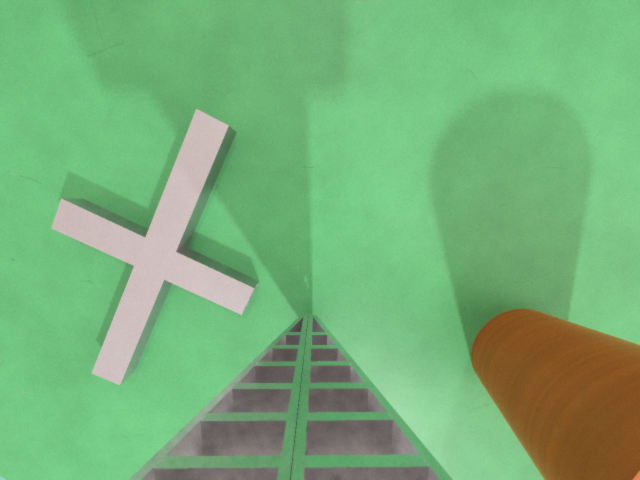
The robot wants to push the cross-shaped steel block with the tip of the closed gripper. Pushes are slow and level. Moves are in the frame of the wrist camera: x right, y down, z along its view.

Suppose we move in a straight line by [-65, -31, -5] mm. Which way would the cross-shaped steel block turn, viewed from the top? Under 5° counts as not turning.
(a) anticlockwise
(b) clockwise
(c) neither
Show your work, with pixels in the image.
The push goes from [308, 324] to [193, 272].
In the image, it goes mostly left.
The center of mass is at [161, 256].
The push's line passes through the center of mass.
Pushing left, through the center of mass, slides it with almost no turn.
Answer: c
